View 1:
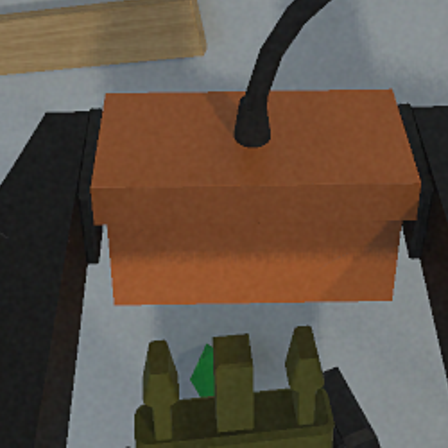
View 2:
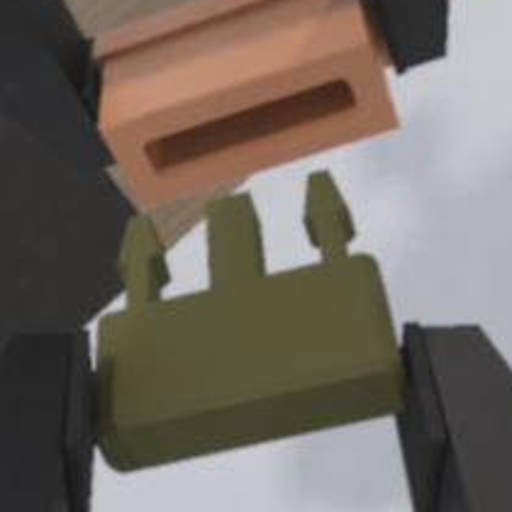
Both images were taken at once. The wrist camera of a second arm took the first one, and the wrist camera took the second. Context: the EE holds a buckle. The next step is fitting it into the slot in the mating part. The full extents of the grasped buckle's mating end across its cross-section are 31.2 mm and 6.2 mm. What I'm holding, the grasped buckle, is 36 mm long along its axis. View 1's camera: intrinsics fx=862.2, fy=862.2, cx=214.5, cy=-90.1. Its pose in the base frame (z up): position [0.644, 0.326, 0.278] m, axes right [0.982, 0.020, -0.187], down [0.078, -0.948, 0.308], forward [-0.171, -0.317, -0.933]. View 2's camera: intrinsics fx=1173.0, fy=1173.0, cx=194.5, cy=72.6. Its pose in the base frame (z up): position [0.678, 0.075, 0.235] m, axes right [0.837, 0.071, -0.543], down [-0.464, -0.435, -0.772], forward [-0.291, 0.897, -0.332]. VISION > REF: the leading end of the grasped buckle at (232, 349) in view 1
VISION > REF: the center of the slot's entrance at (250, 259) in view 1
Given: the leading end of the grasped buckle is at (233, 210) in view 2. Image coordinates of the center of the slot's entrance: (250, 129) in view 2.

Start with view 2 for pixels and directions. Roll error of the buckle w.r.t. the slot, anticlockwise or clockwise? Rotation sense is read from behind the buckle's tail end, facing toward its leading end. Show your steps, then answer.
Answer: Across its leading end, its midline runs from (134, 235) to (334, 185)
Matched to the slot, that would run from (137, 241) to (331, 179)
So it's rolled about 5° clockwise
Final answer: Clockwise

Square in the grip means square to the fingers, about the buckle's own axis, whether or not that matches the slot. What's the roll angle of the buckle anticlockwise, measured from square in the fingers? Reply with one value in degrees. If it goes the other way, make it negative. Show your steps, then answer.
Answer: Across its leading end, its midline runs from (134, 235) to (334, 185)
Square in the fingers, that would run from (129, 213) to (336, 207)
So it's rolled about 16° anticlockwise
Final answer: +16

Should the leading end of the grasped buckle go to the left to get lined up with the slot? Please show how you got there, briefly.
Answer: Leading end at (233, 210), slot at (250, 129)
Gap along the axis ≈ 19.4 mm
Pushed straight in, it lands at (227, 126)
Its miss has a component of 22.3 px to the left
Scale that way ≈ 6.7 px/mm
Offset = 22.3 / 6.7 = 3.3 mm
Final answer: No

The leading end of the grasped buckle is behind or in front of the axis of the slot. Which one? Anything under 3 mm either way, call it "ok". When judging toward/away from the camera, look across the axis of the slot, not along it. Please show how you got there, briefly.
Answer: View 2: leading end at (233, 210), slot at (250, 129)
View 1: leading end at (232, 349), slot at (250, 259)
Let g be the gap along the axis, d the offset away from view 2's camera, and s the offset to the right in view 2
s ≈ -3.3 mm
In view 2 it looks 10.7 mm out along the axis: 0.59 g + 0.81 d + 0.01 s = 10.7
In view 1 it looks 14.2 mm out along the axis: 0.65 g - 0.71 d - 0.26 s = 14.2
Solving: g = 19.5 mm, d = -0.9 mm
Final answer: ok

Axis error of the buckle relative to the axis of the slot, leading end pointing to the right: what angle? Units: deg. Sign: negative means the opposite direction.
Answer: -1

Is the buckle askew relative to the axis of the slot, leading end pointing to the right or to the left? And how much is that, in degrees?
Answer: Left, 1 deg

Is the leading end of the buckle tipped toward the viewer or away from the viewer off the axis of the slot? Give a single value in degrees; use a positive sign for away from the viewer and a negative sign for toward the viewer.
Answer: 0
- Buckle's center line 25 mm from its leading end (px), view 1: (234, 440)
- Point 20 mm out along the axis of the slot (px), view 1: (249, 341)
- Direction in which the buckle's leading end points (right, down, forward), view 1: [-0.02, -0.89, -0.46]
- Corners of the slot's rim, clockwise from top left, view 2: (139, 143), (346, 75), (362, 115), (159, 180)
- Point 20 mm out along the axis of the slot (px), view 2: (258, 216)
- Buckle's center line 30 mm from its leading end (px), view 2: (246, 380)
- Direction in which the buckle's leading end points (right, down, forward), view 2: [-0.02, -0.55, 0.84]
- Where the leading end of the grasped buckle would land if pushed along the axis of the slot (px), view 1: (232, 268)
